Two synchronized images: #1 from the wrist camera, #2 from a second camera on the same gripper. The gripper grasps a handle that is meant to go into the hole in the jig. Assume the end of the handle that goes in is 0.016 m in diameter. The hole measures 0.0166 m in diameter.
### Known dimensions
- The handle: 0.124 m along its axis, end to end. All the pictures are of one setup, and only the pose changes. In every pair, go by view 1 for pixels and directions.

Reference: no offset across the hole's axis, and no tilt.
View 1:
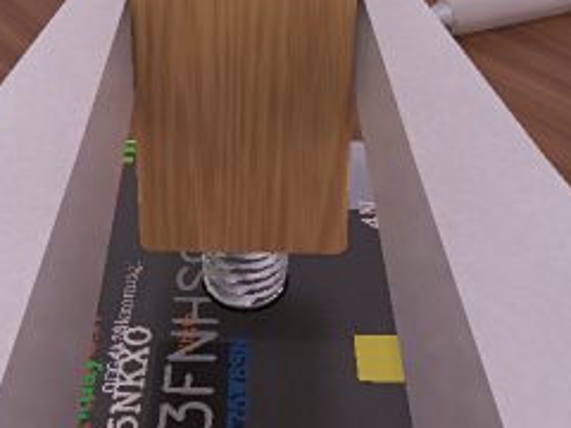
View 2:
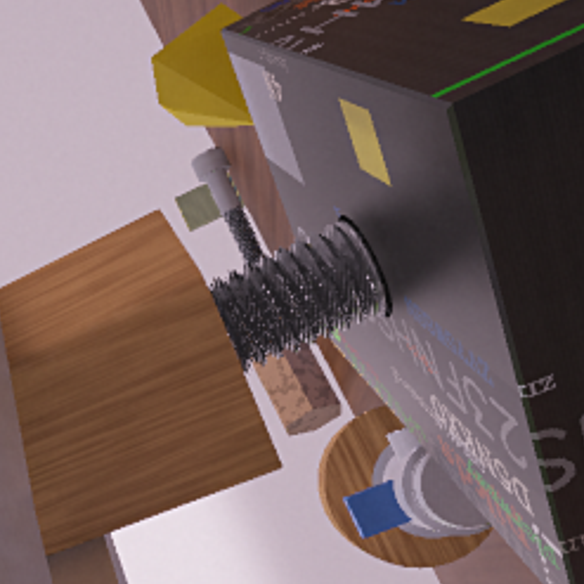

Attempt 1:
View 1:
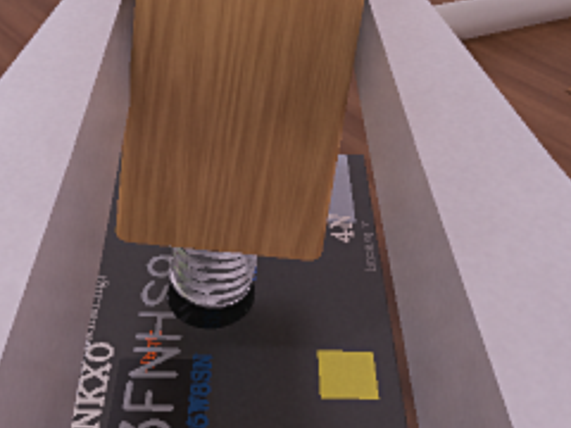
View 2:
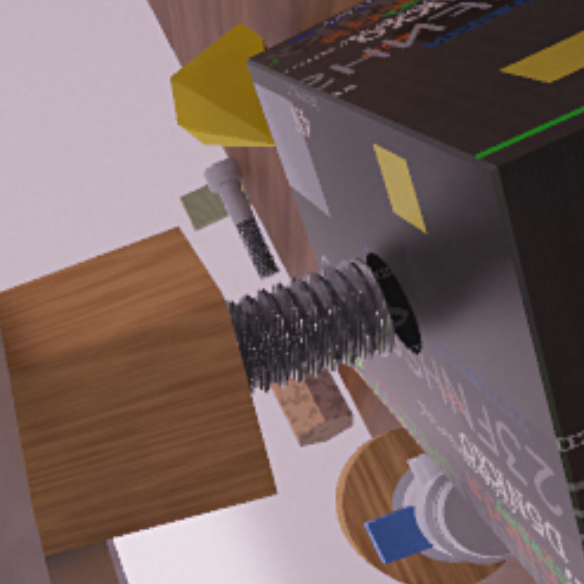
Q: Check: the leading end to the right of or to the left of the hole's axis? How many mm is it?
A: 0.1 mm right
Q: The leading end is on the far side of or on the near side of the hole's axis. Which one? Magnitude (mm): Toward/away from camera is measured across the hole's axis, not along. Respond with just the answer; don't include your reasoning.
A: 1.7 mm to the far side
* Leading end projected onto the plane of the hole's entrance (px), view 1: [211, 285]
